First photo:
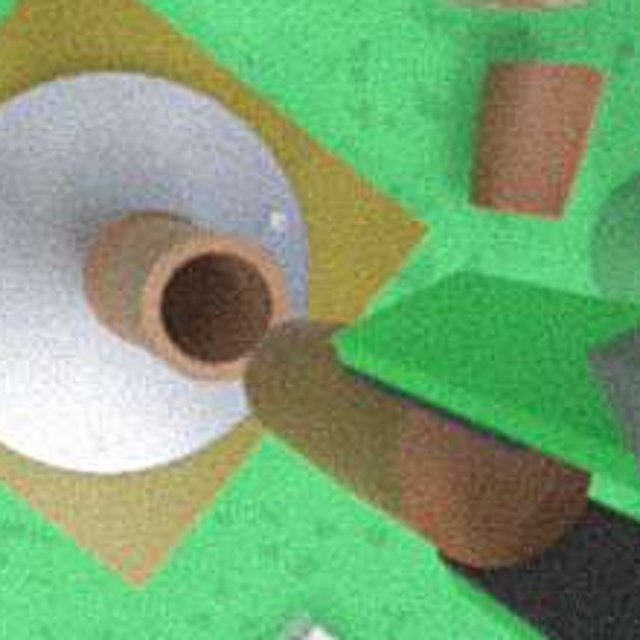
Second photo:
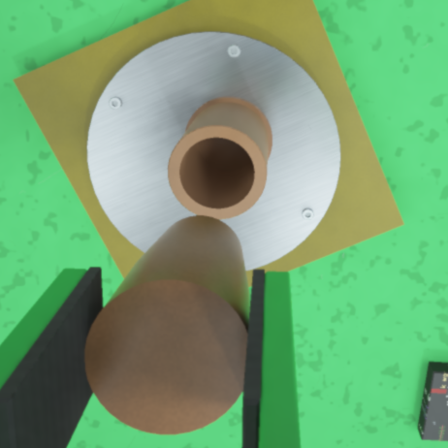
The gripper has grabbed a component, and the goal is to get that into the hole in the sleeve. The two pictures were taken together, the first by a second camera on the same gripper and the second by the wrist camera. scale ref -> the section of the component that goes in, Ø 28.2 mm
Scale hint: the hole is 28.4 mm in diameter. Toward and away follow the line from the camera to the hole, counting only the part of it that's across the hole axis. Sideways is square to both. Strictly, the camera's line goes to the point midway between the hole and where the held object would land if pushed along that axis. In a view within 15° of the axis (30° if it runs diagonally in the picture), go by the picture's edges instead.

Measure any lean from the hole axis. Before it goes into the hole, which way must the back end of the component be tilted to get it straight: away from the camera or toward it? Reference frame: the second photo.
The back end must be tilted 6.0° away from the camera.
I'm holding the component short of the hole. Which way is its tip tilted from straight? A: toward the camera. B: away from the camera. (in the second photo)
B
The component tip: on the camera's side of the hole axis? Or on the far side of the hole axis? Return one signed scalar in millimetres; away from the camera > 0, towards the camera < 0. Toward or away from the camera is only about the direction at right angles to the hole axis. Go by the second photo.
5.2
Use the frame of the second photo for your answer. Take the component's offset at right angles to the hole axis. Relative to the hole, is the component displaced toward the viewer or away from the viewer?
Away from the viewer
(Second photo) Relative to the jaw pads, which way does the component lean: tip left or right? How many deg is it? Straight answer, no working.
left, 1.4°
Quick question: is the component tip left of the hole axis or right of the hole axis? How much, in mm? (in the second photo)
right, 2.8 mm
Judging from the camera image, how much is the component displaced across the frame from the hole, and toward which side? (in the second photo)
2.8 mm toward the right
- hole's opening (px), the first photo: (216, 308)
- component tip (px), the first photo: (302, 379)
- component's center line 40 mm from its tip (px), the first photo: (469, 447)
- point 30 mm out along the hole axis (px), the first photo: (272, 334)
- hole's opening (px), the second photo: (217, 173)
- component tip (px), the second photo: (199, 257)
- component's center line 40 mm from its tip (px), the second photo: (173, 342)
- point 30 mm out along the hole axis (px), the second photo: (206, 205)
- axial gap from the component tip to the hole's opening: 52.0 mm
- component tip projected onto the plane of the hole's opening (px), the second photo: (220, 188)
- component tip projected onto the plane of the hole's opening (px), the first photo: (197, 323)
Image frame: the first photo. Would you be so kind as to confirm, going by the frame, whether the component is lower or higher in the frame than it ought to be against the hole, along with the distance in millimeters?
Lower, 5.4 mm
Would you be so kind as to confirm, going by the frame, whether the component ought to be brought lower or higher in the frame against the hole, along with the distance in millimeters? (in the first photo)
Higher, 5.4 mm
